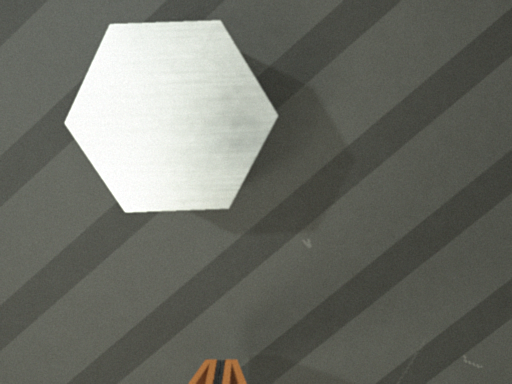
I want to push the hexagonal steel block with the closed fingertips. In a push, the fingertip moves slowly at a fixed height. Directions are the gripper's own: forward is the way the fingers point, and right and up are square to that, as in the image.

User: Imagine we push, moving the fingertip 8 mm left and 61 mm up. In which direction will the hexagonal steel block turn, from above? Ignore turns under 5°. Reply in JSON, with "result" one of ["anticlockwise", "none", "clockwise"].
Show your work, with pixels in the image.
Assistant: The push goes from (221, 378) to (189, 170).
In the image, it goes mostly up.
The center of mass is at (181, 120).
The push's line passes through the center of mass.
Pushing up, through the center of mass, slides it with almost no turn.
Answer: {"result": "none"}
